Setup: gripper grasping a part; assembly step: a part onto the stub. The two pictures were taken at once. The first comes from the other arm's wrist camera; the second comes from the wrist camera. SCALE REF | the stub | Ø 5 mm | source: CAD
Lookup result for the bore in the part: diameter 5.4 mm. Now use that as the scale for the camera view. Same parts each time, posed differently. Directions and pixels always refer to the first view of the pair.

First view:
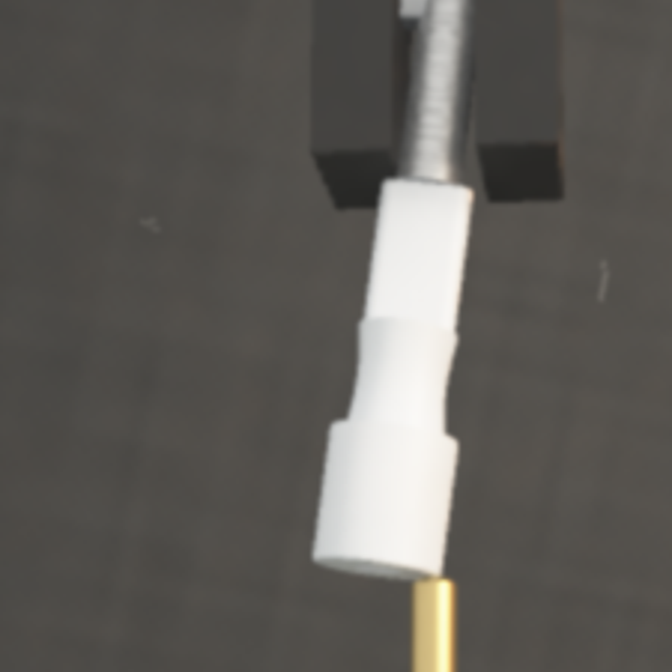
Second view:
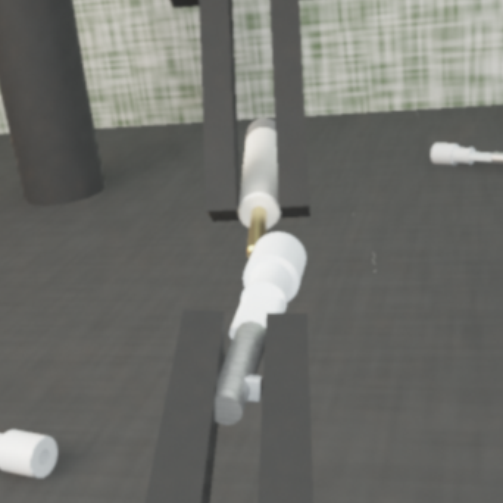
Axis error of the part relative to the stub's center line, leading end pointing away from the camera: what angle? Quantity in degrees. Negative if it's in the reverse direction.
6

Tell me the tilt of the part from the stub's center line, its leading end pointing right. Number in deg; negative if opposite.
-7

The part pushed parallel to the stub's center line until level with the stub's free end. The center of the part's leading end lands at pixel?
[376, 580]

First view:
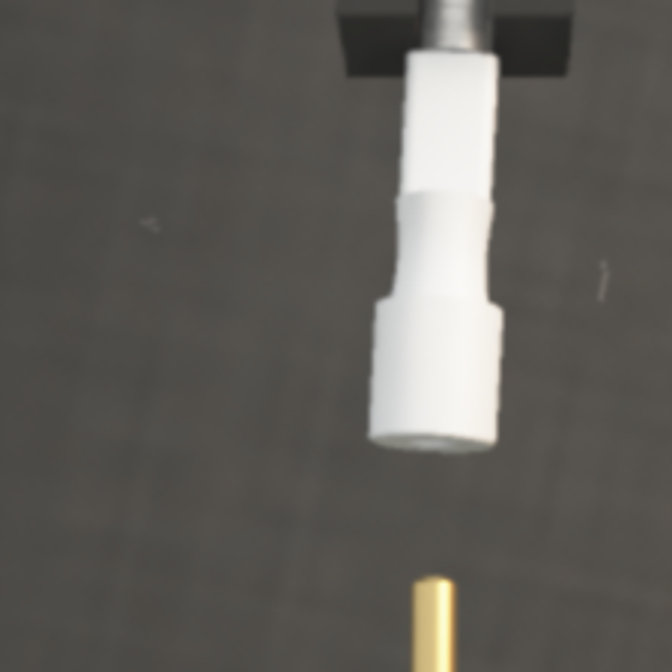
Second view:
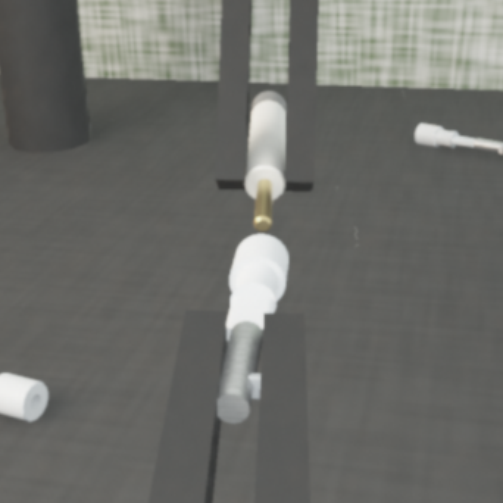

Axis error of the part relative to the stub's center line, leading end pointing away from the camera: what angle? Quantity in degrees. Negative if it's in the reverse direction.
8

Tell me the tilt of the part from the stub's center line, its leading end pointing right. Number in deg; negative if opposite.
-3

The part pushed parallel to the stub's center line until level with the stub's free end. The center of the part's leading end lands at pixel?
[431, 582]

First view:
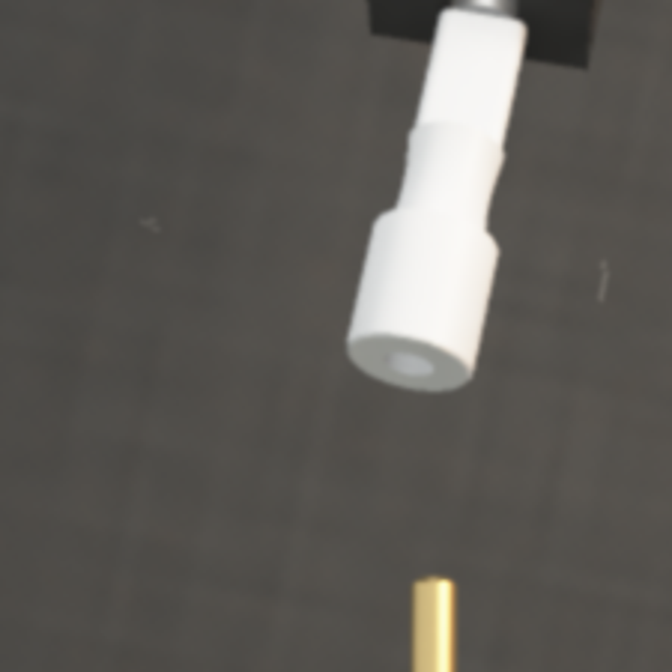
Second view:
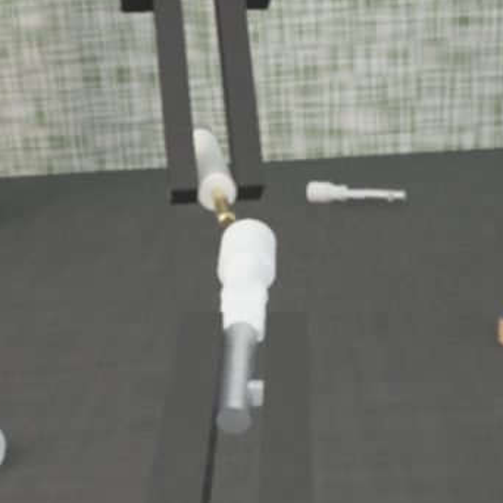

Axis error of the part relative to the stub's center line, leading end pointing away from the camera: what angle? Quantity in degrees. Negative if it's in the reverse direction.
-5

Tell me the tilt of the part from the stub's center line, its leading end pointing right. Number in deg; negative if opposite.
-11

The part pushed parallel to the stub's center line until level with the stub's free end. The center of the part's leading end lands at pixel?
[407, 574]

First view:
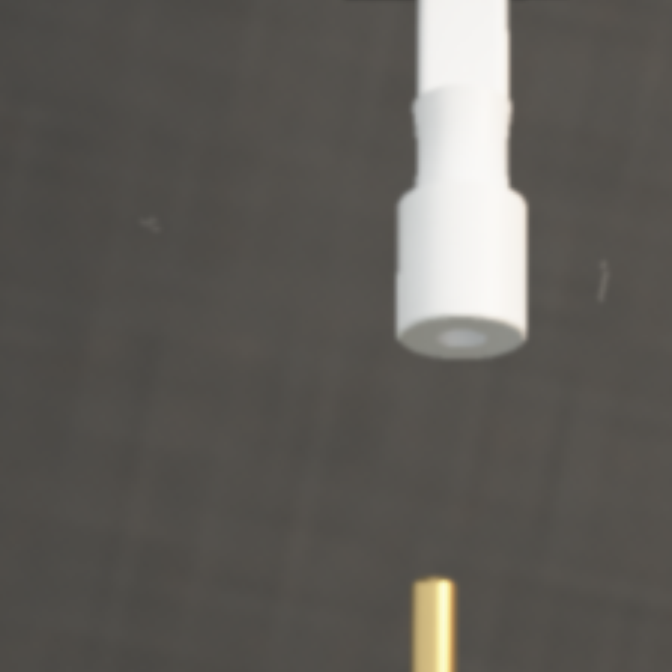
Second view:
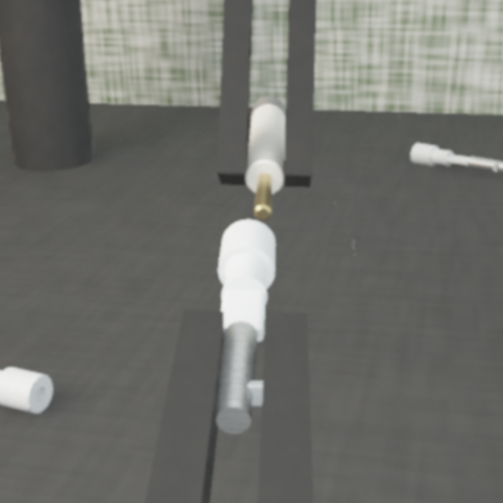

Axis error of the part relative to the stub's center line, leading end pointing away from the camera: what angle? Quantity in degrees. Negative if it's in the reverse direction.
0

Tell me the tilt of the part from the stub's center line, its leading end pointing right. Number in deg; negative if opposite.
0

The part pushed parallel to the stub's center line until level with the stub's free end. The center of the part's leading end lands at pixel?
[460, 572]
